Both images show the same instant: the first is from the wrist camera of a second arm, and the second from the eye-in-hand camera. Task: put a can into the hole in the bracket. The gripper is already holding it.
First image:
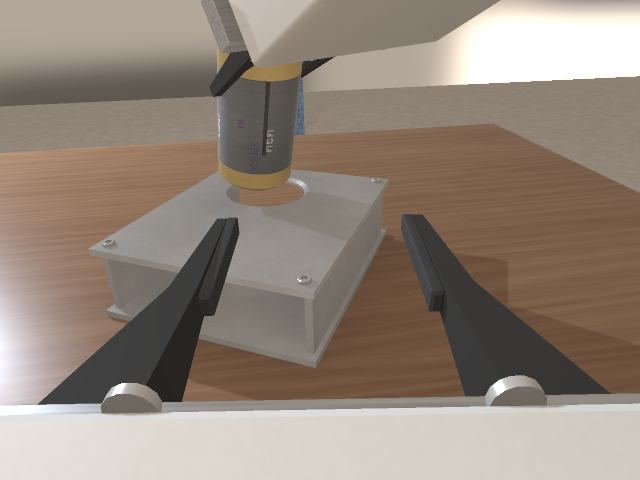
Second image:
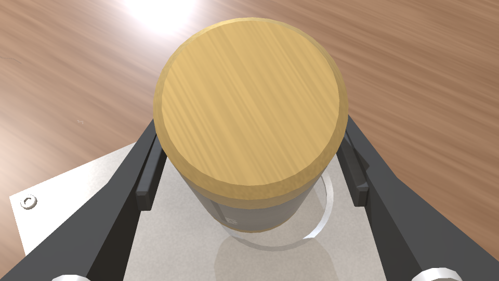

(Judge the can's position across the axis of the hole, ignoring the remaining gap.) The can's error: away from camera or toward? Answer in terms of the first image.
Toward the camera.
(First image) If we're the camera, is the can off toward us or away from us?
toward us
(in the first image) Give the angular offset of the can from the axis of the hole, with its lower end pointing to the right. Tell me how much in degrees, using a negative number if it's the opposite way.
-7
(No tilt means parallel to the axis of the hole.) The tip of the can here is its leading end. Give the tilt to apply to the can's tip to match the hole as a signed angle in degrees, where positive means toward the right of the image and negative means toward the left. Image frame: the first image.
+7°
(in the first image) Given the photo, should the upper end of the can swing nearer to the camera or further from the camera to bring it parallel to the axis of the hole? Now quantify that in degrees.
further, 12°
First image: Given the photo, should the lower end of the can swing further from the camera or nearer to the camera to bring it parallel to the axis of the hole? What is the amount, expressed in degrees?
nearer, 12°
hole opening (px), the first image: (267, 190)
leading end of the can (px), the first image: (254, 173)
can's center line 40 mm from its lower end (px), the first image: (258, 93)
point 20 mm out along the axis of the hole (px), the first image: (264, 151)
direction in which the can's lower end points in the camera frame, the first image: [-0.13, 0.77, 0.63]
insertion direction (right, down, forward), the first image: [0.02, 0.88, 0.47]
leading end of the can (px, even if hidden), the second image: (251, 177)
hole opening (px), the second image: (271, 190)
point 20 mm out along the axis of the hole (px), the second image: (275, 163)
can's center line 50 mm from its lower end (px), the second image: (250, 126)
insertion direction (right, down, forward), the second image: [-0.01, 0.52, 0.86]
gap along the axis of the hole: 10.9 mm
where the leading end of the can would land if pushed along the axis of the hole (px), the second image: (251, 191)
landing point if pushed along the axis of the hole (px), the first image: (256, 193)
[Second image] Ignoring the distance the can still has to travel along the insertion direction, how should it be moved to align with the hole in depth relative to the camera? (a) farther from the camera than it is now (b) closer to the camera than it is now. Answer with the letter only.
a
